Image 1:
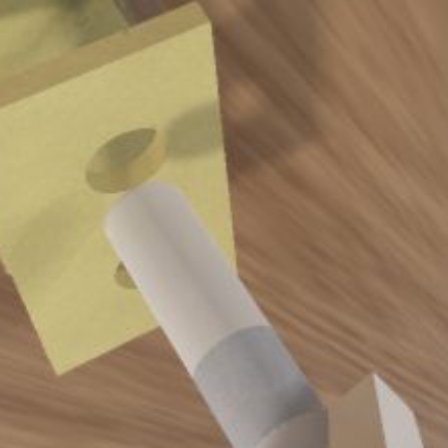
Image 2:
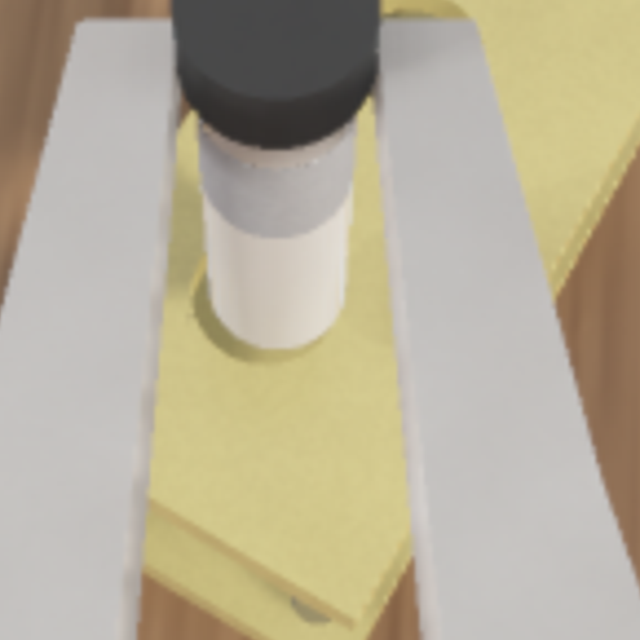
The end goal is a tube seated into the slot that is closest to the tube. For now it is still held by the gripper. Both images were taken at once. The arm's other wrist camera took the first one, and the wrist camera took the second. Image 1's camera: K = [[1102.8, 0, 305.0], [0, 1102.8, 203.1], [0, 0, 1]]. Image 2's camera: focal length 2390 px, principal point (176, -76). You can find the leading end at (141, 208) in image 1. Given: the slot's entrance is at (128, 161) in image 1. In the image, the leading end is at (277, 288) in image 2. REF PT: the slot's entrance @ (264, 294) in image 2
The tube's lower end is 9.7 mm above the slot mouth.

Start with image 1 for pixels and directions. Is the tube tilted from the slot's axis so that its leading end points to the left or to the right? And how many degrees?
2° left

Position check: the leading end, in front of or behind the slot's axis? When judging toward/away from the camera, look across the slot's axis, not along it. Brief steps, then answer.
Image 1: leading end at (141, 208), slot at (128, 161)
Image 2: leading end at (277, 288), slot at (264, 294)
Let g be the gap along the axis, d the offset away from image 1's camera, and s the offset to the right in image 1
s ≈ -1.8 mm
In image 1 it looks 6.4 mm out along the axis: 0.81 g + 0.58 d = 6.4
In image 2 it looks 0.7 mm out along the axis: 0.35 g + 0.9 d + 0.25 s = 0.7
Solving: g = 9.7 mm, d = -2.5 mm
Answer: In front

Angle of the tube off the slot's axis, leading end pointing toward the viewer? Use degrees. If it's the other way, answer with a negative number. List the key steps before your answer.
Leading end at (141, 208)
30 mm back along its center line: (249, 380)
If it were straight, that would be at (244, 385)
The difference has a component of 1.8 px toward the viewer
At about 3.15 px/mm, that's 1.8 / 3.15 = 0.6 mm
Its rear end leans asin(0.6 / 30) = 1° that way, so its leading end points away from the viewer
Answer: -1

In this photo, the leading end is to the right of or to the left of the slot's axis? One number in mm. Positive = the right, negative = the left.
-1.8
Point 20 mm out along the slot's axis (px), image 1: (190, 266)
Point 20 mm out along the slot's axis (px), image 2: (271, 208)
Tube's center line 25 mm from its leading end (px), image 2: (276, 172)
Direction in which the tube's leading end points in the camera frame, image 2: [0.04, 0.48, 0.87]
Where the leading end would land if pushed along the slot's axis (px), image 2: (273, 327)
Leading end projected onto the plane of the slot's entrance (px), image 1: (111, 158)
